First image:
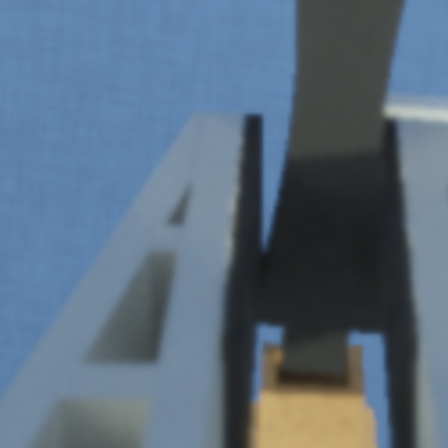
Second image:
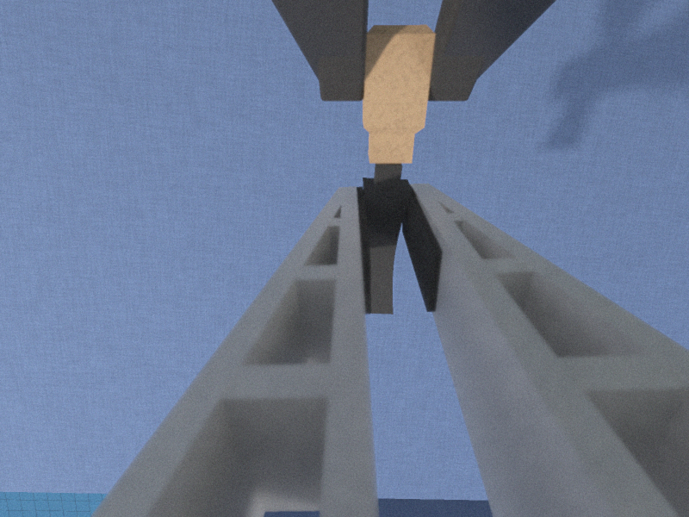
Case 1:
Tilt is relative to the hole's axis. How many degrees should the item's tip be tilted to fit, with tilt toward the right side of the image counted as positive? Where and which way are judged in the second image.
-3°

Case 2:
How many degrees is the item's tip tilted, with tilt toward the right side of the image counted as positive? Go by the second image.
3°

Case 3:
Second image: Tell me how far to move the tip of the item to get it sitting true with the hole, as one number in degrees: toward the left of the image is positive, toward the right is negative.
3°
